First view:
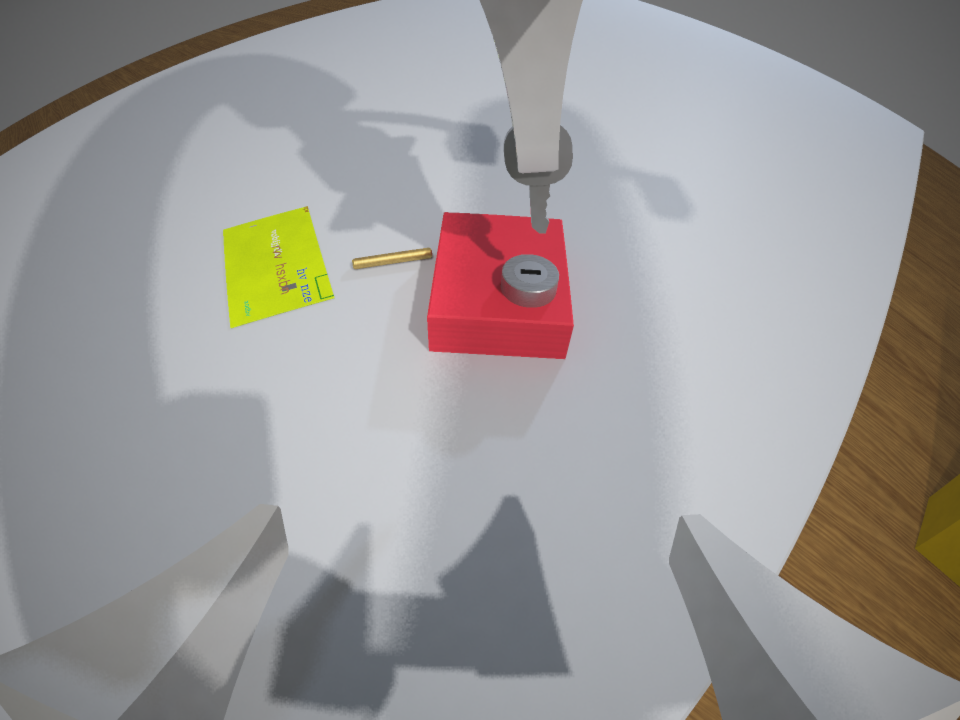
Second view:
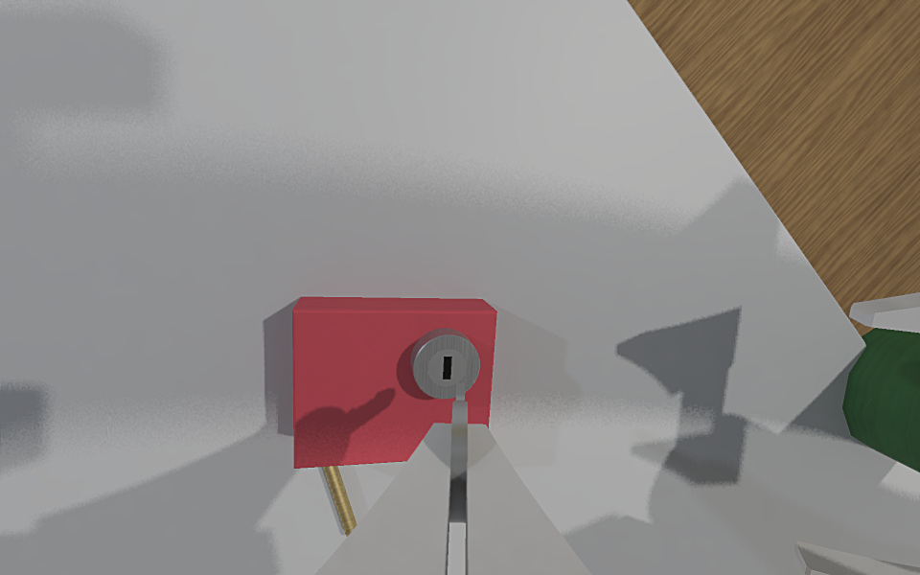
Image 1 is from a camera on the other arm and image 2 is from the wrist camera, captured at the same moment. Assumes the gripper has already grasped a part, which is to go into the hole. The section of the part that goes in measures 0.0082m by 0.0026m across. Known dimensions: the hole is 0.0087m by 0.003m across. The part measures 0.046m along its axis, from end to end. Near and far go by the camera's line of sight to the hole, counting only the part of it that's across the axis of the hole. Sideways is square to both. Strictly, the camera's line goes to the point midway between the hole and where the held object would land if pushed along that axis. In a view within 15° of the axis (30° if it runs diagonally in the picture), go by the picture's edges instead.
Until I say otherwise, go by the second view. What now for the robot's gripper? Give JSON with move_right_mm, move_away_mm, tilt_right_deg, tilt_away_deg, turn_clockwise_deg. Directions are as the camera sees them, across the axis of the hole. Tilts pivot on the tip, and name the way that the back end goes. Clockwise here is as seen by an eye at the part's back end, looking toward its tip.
{"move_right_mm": -1.2, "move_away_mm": 2.0, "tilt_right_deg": 15, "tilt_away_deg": -2, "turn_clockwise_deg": 3}
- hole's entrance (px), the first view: (530, 272)
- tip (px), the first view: (542, 232)
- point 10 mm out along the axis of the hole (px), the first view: (533, 254)
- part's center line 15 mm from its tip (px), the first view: (540, 197)
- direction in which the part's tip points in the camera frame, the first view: [0.10, 0.78, 0.62]
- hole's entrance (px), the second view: (447, 367)
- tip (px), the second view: (460, 386)
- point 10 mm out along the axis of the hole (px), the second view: (452, 378)
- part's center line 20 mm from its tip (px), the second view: (459, 425)
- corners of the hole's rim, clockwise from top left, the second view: (443, 356), (452, 356), (450, 379), (442, 379)
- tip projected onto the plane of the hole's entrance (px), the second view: (448, 361)
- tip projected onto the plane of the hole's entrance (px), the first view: (536, 272)
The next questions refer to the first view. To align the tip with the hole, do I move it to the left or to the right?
left
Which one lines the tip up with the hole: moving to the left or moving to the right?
left
